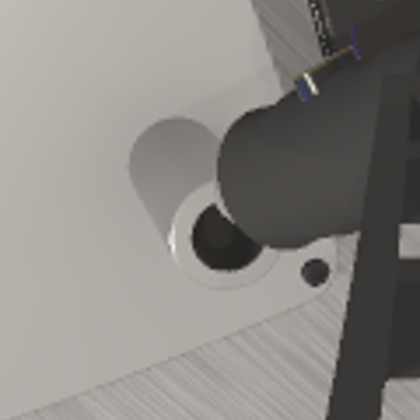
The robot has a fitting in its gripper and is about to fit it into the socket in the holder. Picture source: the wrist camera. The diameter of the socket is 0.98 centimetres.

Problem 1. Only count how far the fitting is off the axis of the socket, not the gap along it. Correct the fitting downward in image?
Yes

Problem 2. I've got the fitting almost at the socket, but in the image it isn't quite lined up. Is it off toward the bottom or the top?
top

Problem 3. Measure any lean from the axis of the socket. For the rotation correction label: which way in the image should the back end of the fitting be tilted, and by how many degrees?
Left, 19°

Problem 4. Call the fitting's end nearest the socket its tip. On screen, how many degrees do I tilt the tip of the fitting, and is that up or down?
25°, up

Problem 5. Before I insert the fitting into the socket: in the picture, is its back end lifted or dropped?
Lifted
